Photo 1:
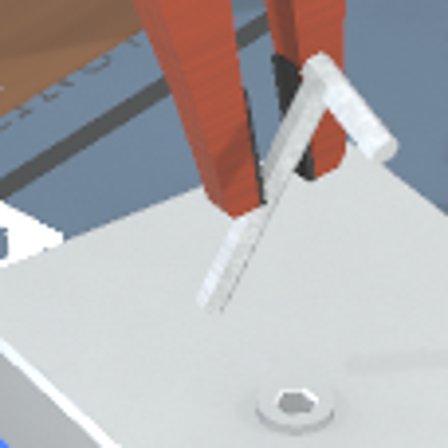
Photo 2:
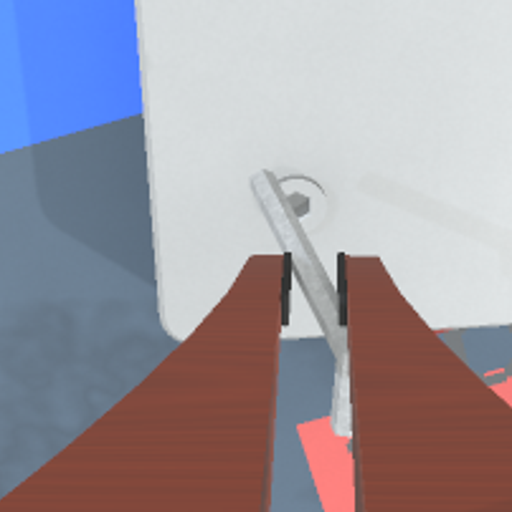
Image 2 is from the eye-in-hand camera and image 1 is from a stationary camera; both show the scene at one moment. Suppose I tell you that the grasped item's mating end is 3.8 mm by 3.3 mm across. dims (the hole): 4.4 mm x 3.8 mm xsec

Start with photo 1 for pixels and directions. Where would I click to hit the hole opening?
[295, 401]

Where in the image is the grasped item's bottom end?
[210, 303]

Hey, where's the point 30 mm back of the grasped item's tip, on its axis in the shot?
[306, 111]

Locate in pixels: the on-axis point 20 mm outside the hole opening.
[300, 260]

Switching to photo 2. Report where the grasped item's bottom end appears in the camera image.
[261, 178]

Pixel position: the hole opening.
[296, 207]

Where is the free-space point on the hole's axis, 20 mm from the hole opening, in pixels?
[310, 269]

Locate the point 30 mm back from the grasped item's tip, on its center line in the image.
[337, 326]

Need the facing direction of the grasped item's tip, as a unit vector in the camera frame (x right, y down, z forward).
[-0.34, -0.66, 0.67]

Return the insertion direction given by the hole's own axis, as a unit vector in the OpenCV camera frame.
[-0.11, -0.48, 0.87]

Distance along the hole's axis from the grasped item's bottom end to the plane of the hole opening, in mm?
10.5 mm

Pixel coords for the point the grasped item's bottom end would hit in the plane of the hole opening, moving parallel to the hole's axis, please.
[255, 149]

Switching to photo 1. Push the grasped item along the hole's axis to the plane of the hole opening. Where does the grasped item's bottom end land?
[208, 376]

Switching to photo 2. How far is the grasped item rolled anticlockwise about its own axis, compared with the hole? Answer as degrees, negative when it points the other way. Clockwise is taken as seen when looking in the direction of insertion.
-1

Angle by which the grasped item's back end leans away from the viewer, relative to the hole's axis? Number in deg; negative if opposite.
17

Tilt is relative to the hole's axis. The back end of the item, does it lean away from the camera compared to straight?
Yes

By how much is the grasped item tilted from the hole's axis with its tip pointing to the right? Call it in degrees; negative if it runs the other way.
-11

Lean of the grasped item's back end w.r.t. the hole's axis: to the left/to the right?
right

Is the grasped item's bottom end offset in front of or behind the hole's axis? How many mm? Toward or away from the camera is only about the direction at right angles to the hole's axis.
in front, 10.1 mm

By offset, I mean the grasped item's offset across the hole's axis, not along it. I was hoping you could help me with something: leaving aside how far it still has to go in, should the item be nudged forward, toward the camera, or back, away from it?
back
